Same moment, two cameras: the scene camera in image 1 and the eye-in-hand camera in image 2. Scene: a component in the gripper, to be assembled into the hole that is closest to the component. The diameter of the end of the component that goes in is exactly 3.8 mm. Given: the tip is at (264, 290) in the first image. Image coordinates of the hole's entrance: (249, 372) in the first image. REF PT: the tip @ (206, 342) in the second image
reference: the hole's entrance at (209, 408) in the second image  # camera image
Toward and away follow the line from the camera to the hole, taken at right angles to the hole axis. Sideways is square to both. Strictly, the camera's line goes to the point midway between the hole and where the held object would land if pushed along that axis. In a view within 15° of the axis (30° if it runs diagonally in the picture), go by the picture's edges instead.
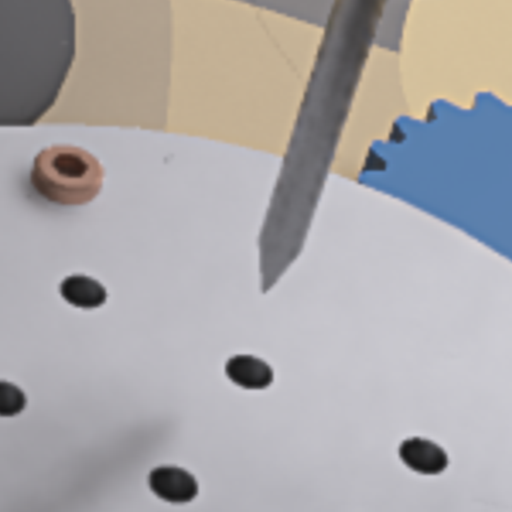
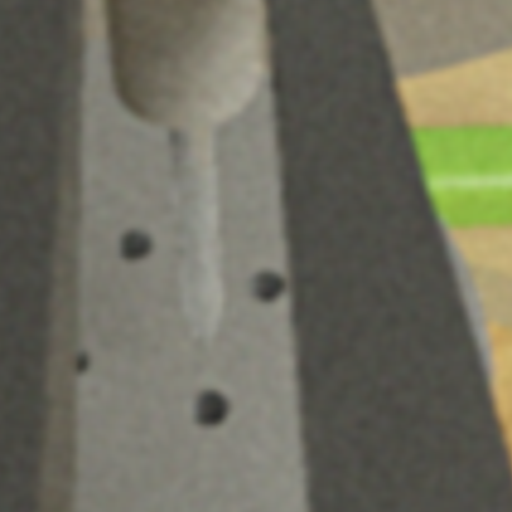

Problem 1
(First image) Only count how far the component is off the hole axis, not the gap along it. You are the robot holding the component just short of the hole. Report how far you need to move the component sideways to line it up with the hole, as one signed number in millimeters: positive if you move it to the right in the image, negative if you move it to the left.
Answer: +0.9 mm
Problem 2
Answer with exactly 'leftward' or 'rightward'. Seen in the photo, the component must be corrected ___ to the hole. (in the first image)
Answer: rightward
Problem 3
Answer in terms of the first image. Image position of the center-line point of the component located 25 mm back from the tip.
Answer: (338, 66)
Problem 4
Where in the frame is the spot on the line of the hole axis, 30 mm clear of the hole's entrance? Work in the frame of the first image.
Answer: (335, 113)
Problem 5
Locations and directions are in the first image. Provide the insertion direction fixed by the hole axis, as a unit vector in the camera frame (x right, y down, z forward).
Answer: [-0.08, 0.75, 0.66]
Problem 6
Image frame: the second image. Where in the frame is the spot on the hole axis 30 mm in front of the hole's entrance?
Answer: (195, 215)
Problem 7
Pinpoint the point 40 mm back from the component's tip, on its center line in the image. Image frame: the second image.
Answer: (184, 54)
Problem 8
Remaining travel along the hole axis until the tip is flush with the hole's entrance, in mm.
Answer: 9.6 mm
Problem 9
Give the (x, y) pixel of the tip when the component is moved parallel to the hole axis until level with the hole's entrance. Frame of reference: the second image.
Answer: (210, 400)
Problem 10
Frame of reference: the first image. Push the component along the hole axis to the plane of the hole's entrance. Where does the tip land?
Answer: (238, 369)
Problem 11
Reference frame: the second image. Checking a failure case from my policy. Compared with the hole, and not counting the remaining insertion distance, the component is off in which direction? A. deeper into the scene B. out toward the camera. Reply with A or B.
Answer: A
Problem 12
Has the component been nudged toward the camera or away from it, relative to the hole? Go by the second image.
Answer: Away from it
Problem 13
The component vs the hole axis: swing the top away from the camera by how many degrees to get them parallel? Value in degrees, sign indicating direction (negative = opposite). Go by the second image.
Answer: 0
